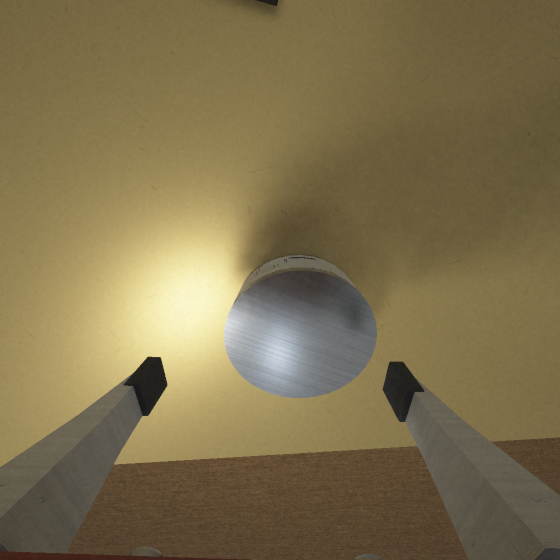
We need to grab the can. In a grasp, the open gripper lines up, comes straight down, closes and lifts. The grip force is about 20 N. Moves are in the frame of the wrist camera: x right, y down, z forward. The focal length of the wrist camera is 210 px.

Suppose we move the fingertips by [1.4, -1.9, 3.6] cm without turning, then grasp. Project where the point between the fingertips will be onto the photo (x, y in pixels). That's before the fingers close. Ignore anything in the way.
[297, 317]

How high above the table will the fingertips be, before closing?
1.8 cm

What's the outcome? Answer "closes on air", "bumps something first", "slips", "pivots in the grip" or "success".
success

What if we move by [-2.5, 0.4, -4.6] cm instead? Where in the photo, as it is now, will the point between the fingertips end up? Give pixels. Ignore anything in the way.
[162, 479]

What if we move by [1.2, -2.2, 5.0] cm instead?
[293, 309]

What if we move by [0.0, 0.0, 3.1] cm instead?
[275, 350]

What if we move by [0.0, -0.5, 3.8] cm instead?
[275, 339]
